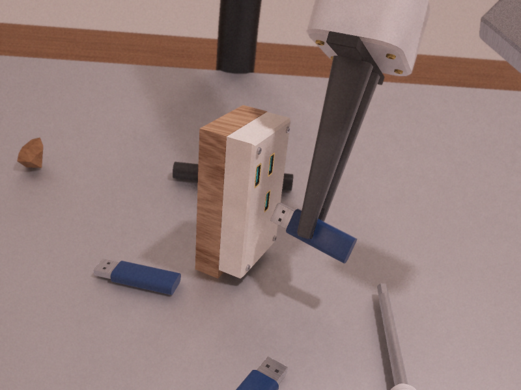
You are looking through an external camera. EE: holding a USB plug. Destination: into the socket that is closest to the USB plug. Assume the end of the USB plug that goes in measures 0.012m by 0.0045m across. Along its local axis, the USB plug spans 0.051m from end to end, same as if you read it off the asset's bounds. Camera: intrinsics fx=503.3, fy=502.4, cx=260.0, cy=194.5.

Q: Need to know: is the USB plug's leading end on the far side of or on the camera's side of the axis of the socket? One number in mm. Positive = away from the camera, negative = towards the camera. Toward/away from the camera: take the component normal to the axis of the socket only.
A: -2.6
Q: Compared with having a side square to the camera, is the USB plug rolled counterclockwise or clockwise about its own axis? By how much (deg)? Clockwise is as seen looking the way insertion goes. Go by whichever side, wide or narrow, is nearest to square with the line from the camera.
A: 11° counterclockwise
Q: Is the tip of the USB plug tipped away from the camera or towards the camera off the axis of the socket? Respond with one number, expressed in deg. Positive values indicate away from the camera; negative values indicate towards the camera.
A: +2
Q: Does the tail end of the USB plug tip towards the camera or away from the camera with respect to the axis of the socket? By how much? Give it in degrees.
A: 2° towards
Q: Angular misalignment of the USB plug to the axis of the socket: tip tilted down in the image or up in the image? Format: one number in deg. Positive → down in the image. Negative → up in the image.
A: -9
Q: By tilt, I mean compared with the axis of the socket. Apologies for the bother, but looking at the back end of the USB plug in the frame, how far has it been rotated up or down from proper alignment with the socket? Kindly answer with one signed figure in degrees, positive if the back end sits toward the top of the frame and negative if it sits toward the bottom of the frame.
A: -9°
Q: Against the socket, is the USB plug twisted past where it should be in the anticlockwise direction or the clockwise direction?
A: clockwise
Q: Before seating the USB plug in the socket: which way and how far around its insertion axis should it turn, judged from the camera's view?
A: counterclockwise 25°
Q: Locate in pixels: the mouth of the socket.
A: [267, 201]
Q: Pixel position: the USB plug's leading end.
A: [275, 211]
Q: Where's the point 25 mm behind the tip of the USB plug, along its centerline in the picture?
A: [310, 230]
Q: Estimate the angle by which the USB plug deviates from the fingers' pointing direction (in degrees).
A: 98
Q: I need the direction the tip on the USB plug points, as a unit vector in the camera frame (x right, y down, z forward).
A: [-0.82, -0.42, 0.39]
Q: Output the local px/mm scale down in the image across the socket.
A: 1.6
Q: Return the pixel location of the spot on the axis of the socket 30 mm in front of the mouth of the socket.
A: [312, 216]
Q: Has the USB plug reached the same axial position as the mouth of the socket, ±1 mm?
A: no
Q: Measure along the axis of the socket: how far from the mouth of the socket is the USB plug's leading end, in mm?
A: 7.9 mm
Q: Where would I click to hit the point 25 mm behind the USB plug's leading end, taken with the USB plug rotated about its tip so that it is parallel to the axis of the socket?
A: [313, 224]
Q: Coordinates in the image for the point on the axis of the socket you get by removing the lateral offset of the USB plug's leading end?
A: [278, 205]
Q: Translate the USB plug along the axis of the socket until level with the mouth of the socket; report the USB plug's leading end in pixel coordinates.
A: [263, 207]
